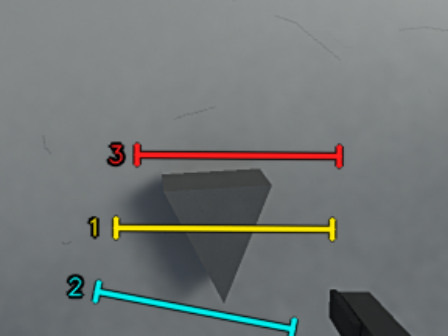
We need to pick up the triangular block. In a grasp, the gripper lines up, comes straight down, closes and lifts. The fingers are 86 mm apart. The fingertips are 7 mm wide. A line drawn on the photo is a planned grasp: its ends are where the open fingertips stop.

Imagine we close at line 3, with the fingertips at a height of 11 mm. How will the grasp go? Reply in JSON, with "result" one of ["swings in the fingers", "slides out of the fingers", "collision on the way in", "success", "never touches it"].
{"result": "never touches it"}
